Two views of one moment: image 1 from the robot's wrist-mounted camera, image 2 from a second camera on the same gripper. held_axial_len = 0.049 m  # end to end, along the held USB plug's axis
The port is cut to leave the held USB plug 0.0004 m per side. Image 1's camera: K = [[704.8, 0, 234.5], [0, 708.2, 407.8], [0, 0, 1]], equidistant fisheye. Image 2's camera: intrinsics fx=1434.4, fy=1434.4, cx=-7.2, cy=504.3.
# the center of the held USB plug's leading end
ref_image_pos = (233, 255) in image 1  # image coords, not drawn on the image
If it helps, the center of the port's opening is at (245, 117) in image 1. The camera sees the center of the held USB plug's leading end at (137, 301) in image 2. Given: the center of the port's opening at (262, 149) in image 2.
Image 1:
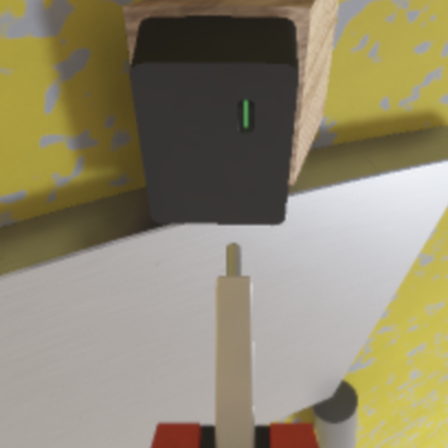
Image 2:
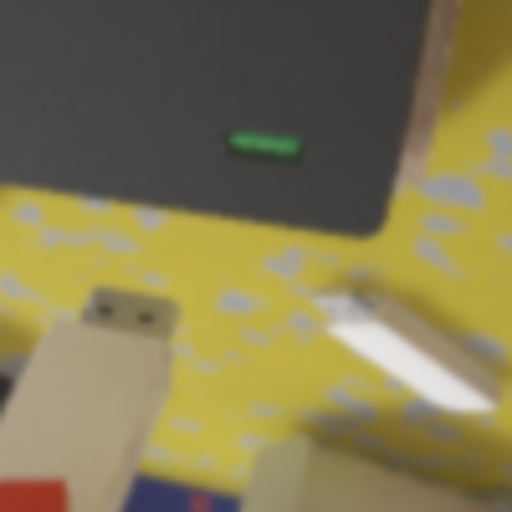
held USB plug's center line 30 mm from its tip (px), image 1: (234, 424)
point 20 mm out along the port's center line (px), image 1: (244, 197)
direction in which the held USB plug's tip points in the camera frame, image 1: [-0.01, -0.94, 0.35]
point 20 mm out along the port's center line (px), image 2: (219, 270)
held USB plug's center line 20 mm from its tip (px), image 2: (61, 459)
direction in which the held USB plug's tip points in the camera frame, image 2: [0.36, -0.72, 0.60]
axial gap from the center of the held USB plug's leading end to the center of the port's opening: 28.1 mm
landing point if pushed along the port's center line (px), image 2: (208, 127)
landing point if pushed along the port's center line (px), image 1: (237, 138)
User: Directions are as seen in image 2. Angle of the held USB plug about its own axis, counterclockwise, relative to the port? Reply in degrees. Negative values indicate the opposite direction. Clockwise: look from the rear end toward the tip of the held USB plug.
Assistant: 0
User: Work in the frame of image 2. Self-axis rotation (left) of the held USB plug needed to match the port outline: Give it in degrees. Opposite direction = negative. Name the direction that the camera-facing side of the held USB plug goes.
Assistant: 0
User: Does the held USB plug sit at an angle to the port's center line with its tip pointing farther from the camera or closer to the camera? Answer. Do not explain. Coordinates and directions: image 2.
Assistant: closer
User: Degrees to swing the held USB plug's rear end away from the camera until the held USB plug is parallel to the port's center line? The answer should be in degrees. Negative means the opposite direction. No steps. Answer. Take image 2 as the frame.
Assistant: -2
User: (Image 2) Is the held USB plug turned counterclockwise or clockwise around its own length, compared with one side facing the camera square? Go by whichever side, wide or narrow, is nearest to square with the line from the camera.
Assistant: counterclockwise
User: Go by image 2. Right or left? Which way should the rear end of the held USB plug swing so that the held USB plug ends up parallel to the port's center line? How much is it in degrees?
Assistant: right, 2°
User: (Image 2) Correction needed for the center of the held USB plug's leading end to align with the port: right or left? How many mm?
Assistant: right, 5.9 mm
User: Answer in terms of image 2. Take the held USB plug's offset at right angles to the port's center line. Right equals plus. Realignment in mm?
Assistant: 5.9 mm
